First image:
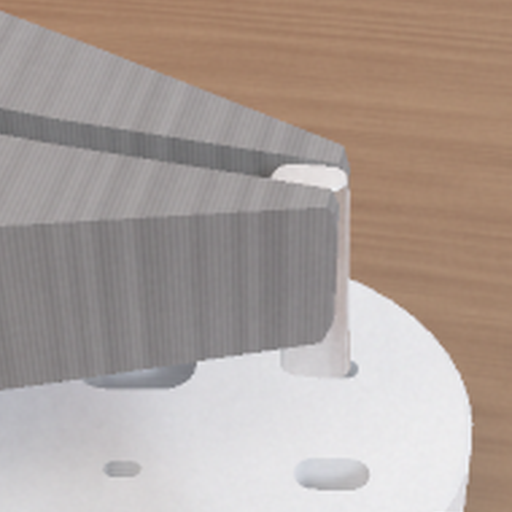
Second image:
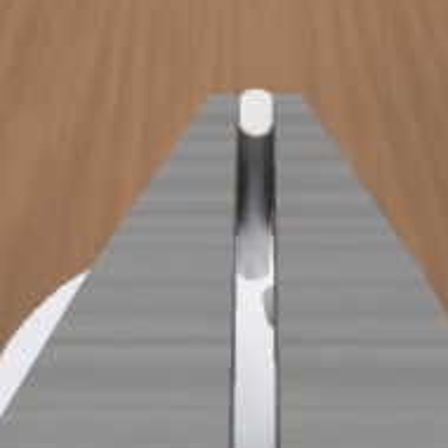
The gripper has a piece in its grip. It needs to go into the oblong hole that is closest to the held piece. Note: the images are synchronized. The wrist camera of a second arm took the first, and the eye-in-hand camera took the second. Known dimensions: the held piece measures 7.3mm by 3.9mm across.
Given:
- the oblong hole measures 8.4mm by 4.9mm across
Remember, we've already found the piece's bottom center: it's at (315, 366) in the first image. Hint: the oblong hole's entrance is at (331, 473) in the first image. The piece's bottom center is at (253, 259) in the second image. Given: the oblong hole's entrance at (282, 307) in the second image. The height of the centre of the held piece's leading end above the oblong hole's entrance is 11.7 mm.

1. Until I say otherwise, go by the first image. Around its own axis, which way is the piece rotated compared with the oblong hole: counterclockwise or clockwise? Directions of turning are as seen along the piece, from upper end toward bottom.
clockwise
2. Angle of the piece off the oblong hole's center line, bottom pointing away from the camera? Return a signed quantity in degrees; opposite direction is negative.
0
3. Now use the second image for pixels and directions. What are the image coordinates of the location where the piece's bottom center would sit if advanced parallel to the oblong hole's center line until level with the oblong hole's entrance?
(253, 323)
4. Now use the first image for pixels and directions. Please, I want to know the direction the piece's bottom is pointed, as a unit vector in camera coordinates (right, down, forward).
[0.07, 0.64, 0.76]
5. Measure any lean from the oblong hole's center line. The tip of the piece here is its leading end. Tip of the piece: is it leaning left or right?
Right.
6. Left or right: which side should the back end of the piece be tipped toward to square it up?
Right
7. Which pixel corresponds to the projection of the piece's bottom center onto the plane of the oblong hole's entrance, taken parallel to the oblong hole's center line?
(312, 446)
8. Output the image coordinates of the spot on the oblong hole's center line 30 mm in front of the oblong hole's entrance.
(340, 251)
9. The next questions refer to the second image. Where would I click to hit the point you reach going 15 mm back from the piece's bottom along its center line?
(255, 170)
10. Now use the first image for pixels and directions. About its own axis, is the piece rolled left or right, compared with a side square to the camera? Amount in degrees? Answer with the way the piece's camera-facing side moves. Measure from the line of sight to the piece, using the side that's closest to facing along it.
12° left
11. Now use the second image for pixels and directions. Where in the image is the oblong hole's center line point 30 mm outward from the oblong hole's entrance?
(287, 127)
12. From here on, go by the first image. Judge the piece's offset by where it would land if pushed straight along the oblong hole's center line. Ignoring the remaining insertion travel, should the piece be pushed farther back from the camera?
No.
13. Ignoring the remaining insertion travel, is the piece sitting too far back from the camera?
Yes.
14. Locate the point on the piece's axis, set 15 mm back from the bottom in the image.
(311, 251)
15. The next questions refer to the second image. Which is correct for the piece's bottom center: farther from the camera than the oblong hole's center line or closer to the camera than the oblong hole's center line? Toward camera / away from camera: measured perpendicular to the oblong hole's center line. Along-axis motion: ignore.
closer
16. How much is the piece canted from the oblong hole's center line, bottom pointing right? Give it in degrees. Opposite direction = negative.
-1
